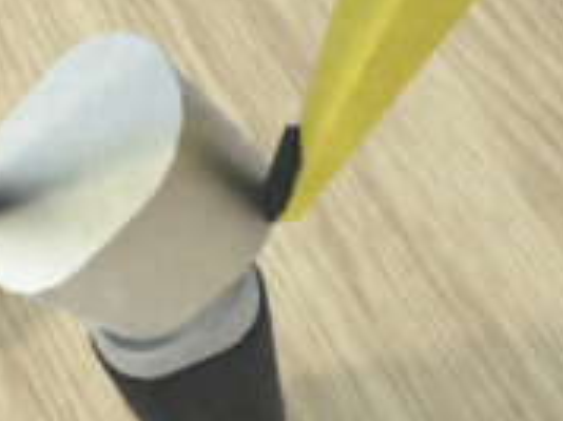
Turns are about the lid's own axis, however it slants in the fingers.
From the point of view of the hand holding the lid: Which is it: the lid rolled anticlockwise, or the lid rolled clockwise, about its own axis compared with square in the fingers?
Anticlockwise

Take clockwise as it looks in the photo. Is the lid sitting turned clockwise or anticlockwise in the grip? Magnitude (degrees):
Anticlockwise, 30 degrees

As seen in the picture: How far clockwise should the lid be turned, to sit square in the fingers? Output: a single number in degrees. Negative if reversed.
30
